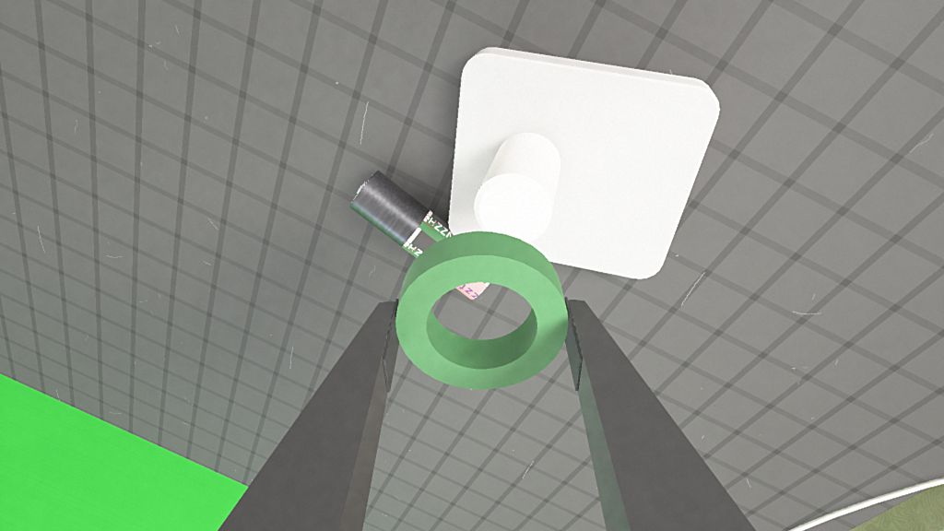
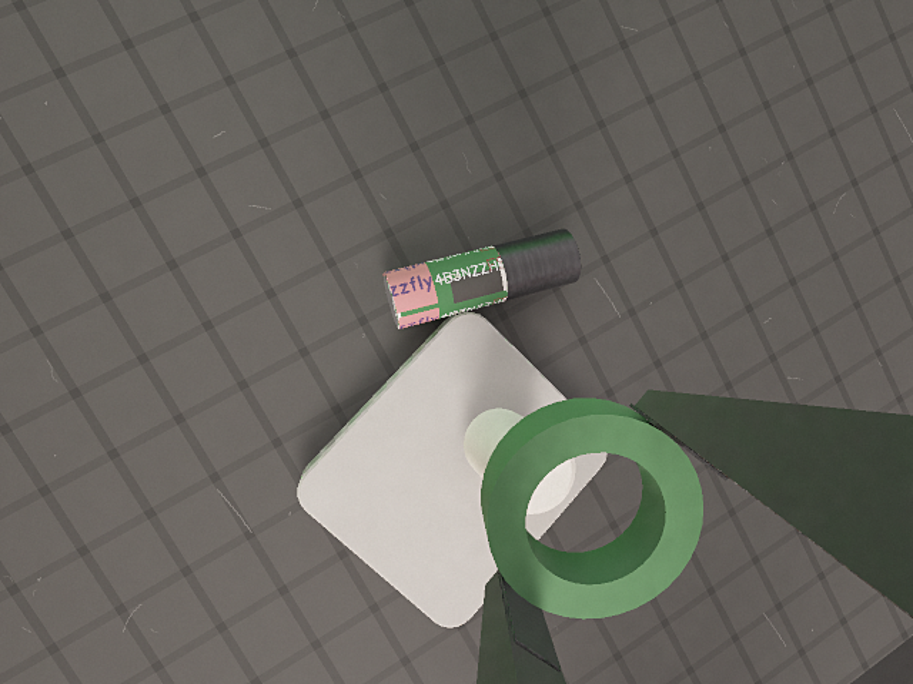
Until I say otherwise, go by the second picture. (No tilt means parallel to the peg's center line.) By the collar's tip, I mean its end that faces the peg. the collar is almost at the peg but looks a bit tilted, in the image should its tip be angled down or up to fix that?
its tip should be angled down.
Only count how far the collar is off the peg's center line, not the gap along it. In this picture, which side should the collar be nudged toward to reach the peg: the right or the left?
It should be nudged toward the right.
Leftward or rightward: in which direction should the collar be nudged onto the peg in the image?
Rightward
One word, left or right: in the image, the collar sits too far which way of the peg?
left
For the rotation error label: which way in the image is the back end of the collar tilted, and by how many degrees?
Left, 7°
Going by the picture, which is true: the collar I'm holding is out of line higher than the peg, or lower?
higher
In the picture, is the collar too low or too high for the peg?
It's too high in the picture.
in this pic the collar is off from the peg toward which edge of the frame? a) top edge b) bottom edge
a
